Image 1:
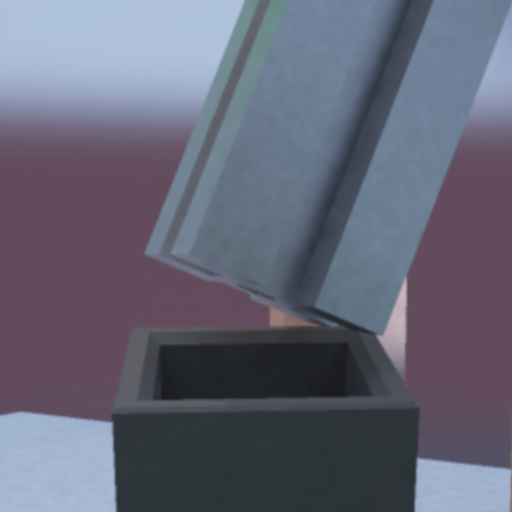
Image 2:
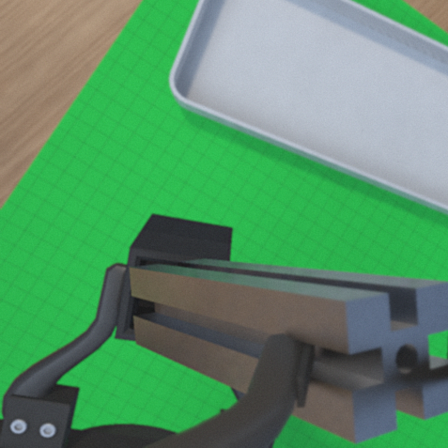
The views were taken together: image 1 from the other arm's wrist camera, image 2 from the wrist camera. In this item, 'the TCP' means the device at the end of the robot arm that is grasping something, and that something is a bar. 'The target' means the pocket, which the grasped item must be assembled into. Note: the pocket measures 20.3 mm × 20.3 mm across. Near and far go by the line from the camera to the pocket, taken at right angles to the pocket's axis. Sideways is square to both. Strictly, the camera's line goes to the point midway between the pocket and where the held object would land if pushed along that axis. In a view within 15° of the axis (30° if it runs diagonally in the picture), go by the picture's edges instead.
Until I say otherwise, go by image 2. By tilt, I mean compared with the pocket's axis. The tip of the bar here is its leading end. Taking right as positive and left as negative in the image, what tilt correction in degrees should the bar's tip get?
20°
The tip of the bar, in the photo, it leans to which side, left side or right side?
left
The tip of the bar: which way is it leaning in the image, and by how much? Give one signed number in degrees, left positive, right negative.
20°
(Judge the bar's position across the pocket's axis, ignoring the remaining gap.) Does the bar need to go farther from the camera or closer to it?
Farther from the camera, by 2.5 mm.
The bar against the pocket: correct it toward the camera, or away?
away
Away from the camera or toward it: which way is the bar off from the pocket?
toward
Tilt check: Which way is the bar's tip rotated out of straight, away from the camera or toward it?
The tip is rotated 20° away from the camera.
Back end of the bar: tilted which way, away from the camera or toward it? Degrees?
Toward the camera, 20°
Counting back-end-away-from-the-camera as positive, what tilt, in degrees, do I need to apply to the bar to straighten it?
20 degrees
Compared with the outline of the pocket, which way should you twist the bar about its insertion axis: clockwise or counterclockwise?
Twist it clockwise.
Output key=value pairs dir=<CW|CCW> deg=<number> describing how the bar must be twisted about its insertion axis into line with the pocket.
dir=CW deg=12
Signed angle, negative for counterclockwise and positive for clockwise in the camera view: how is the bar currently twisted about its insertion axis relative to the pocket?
-12°
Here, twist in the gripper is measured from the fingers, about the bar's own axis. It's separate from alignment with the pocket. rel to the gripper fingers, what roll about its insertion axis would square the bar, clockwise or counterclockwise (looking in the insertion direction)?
clockwise
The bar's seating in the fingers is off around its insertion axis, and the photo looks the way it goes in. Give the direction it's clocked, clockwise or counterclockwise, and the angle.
counterclockwise, 6°
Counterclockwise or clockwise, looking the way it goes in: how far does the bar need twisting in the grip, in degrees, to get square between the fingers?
clockwise, 6 degrees
